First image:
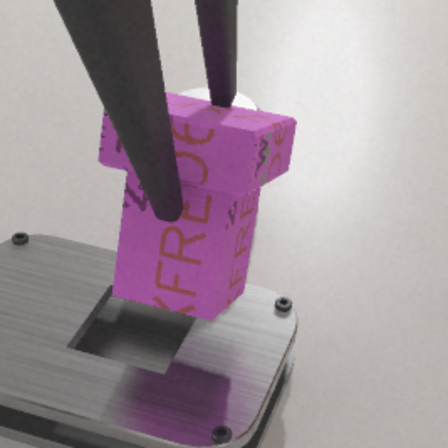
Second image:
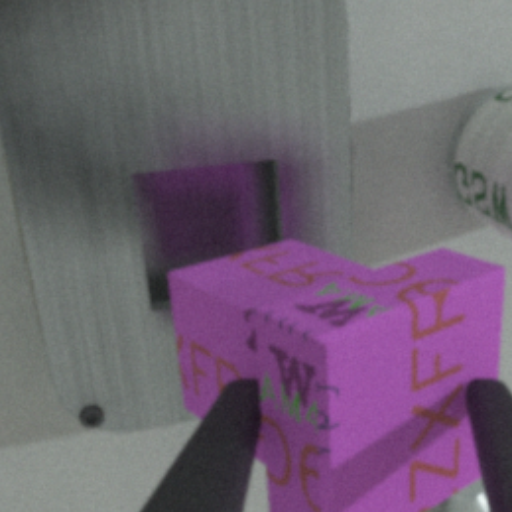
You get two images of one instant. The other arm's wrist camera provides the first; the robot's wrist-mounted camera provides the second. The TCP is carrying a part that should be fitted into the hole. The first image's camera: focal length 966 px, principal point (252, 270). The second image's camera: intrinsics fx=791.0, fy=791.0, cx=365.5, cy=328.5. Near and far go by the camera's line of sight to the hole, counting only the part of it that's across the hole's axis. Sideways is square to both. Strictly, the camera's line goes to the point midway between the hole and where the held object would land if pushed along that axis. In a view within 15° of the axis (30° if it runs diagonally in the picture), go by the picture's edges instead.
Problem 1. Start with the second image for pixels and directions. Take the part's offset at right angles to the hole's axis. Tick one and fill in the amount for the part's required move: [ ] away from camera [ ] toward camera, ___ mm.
Toward camera, 10.5 mm

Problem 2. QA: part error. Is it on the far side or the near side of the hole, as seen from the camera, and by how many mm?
Far side, 10.5 mm

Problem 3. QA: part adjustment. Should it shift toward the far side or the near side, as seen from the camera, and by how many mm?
Near side, 10.5 mm

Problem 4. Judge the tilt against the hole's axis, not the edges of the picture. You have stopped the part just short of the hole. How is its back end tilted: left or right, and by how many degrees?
Right, 21°
